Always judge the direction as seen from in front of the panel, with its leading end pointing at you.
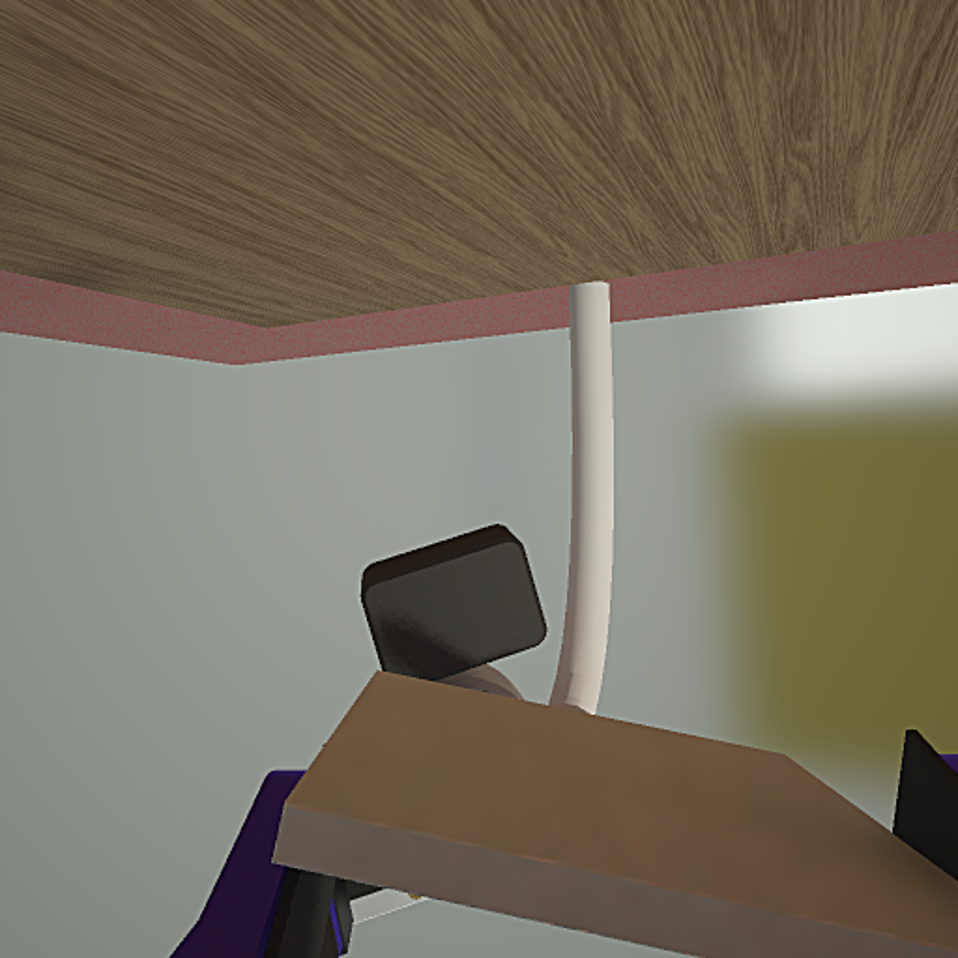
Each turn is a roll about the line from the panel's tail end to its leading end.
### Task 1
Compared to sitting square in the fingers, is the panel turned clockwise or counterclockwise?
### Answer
Counterclockwise
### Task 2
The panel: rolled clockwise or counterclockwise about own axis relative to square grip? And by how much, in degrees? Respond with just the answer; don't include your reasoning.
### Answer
Counterclockwise, 12 deg
